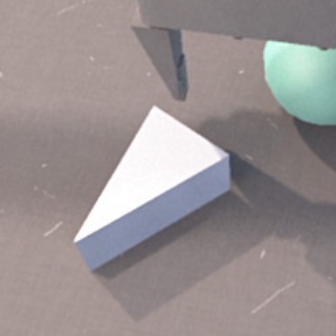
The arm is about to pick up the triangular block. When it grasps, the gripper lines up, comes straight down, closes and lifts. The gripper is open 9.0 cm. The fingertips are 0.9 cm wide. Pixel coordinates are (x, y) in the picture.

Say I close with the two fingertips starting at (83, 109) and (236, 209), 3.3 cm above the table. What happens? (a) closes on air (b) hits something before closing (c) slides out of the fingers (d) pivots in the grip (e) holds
a
